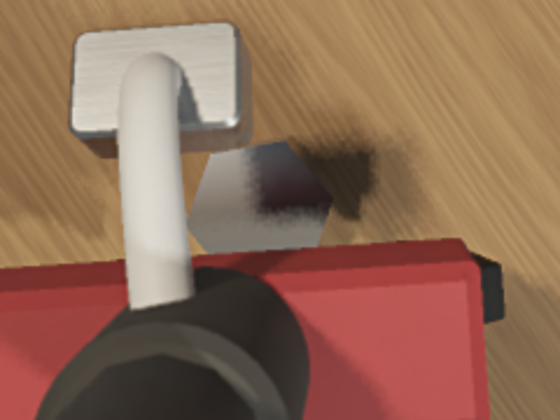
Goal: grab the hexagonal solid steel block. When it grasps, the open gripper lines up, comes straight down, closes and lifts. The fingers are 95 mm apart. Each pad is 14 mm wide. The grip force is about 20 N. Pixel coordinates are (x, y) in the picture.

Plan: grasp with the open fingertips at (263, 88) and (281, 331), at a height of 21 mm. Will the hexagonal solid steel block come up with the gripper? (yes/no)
yes
